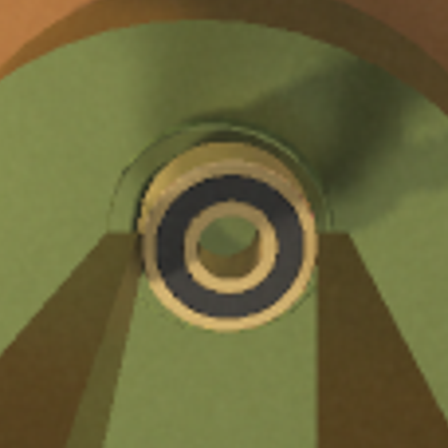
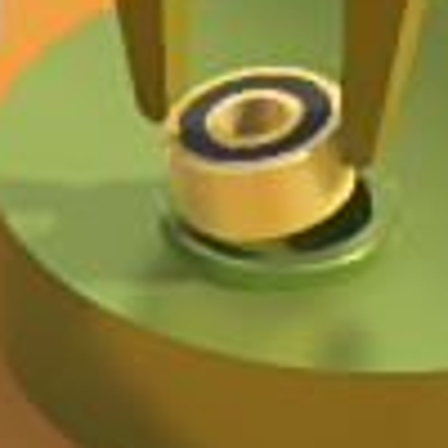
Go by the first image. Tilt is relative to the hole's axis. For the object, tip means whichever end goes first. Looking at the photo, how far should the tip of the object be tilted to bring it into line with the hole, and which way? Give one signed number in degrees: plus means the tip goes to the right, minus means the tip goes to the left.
8.0°
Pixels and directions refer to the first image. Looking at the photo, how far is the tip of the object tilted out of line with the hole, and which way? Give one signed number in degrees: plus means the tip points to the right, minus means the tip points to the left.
-8.0°
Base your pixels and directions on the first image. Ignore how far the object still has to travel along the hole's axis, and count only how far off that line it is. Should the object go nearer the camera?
No
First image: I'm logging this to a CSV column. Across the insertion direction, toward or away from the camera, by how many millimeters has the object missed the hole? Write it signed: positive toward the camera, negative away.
3
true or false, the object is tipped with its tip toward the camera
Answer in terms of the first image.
false
